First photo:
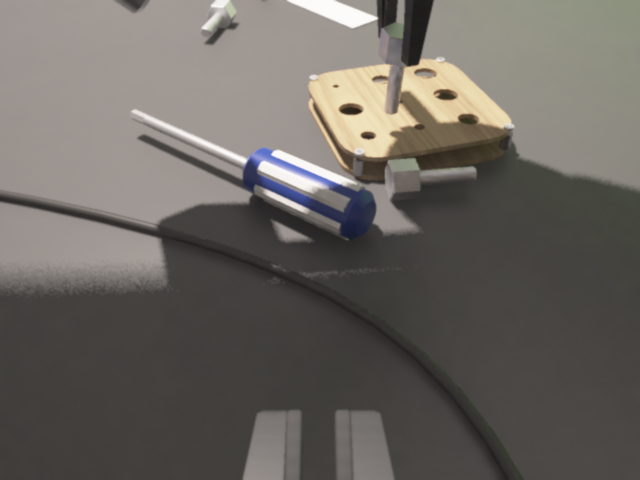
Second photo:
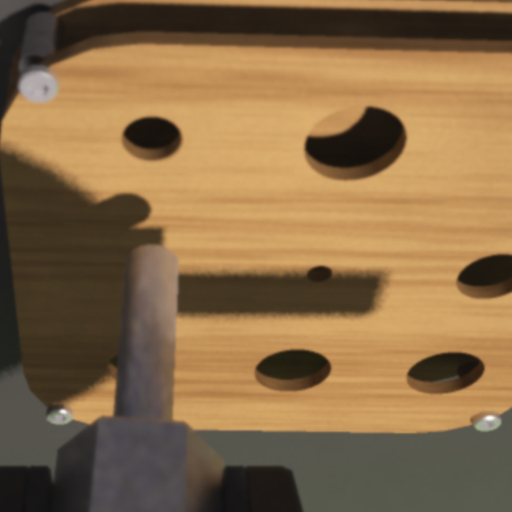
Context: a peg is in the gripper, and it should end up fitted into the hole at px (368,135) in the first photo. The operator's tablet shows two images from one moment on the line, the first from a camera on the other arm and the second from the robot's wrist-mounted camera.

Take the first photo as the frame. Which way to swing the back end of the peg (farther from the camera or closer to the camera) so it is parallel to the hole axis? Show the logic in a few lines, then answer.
If it were straight, the peg would be seen about 61° from end-on
It's seen about 59° from end-on
Its back end leans 61 - 59 = 2° closer to the camera, so its tip points farther from the camera
Answer: farther

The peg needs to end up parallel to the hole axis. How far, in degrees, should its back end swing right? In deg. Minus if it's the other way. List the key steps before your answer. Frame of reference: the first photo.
Tip at [390, 111]
30 mm back along its center line: [399, 48]
If it were straight, that would be at [395, 47]
The difference has a component of 4.2 px right
At about 2.44 px/mm, that's 4.2 / 2.44 = 1.7 mm
Its back end leans asin(1.7 / 30) = 3° that way, so its tip points left
Answer: -3

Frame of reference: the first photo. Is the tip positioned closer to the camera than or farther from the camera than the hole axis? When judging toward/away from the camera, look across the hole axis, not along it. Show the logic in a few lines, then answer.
The first photo: tip at [390, 111], hole at [368, 135]
The second photo: tip at [152, 256], hole at [151, 140]
Let g be the gap along the axis, d the offset away from the first photo's camera, and s the offset to the right in the first photo
s ≈ 9.3 mm
In the first photo it looks 10.6 mm out along the axis: 0.85 g + 0.52 d - 0.01 s = 10.6
In the second photo it looks -0.1 mm across the axis (right is positive): 0.91 d - 0.42 s = -0.1
Solving: g = 10.0 mm, d = 4.2 mm
Answer: farther
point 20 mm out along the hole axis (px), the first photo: [370, 94]
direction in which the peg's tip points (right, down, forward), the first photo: [-0.04, 0.72, 0.69]
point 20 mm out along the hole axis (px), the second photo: [153, 267]
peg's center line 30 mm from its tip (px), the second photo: [138, 491]
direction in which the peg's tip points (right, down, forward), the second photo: [0.06, -0.75, 0.66]
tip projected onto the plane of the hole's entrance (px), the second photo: [151, 198]
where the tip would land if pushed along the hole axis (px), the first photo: [389, 131]

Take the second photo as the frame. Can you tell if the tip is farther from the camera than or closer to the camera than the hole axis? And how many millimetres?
farther, 10.3 mm

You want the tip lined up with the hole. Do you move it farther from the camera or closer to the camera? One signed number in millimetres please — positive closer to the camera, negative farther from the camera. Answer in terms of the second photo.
10.3
